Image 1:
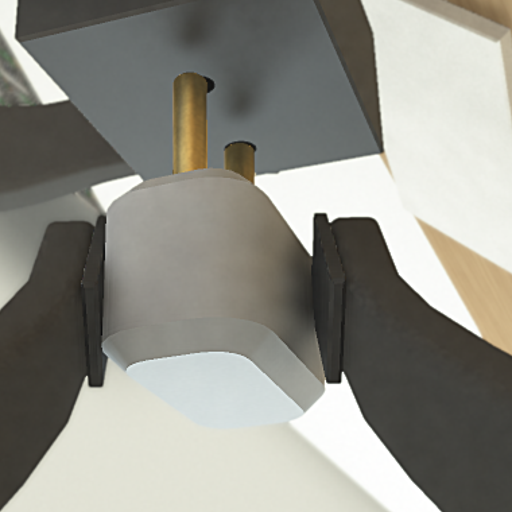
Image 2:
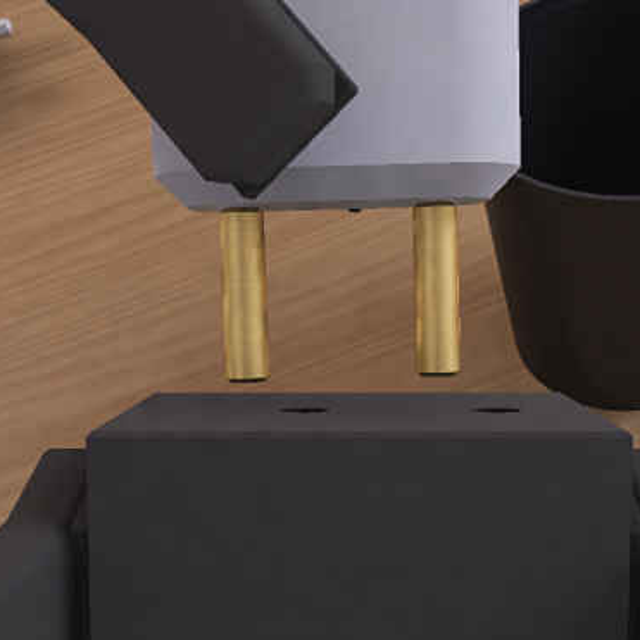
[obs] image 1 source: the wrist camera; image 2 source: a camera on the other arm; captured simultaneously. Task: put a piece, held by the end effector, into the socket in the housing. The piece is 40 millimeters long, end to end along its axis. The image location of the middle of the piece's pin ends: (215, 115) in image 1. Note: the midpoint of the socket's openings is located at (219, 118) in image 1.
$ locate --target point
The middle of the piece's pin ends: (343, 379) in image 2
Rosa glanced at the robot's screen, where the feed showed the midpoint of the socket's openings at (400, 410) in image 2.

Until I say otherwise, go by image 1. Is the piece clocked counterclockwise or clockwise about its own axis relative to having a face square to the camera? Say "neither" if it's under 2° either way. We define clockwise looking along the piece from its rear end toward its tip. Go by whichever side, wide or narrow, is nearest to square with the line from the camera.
Counterclockwise
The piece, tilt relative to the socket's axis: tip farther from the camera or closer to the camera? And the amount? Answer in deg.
Farther, 1.8°
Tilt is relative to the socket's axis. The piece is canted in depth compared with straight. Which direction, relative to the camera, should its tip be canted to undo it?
Toward the camera
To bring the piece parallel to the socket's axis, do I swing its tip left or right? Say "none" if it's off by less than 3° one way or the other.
none
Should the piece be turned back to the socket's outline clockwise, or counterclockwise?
clockwise
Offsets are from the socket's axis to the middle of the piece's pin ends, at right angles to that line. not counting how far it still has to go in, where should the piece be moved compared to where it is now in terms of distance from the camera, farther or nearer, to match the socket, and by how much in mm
farther, 5.8 mm
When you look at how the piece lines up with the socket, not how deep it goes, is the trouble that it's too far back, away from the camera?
No
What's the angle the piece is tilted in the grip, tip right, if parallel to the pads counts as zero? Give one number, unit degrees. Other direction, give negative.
+0.1
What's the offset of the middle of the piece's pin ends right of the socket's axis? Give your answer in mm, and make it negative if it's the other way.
-0.5
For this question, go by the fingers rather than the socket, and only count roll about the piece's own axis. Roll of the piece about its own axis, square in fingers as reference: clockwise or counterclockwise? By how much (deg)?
Counterclockwise, 21.0°
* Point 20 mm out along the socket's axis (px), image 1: (222, 244)
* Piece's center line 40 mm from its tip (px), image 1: (220, 391)
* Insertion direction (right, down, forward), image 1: [-0.01, -0.91, 0.41]
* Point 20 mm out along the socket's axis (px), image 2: (401, 204)
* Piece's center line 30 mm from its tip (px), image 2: (333, 69)
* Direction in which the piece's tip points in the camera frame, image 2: [0.03, 0.99, 0.13]
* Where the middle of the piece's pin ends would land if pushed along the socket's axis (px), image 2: (343, 408)
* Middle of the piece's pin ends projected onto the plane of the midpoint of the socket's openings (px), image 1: (215, 97)
